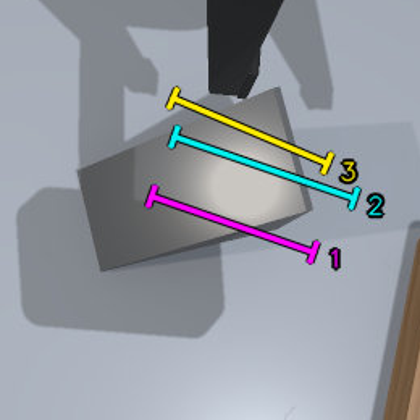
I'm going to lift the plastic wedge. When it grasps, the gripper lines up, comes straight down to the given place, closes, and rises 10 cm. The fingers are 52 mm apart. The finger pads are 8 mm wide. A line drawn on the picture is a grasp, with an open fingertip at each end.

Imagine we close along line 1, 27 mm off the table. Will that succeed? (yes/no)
no
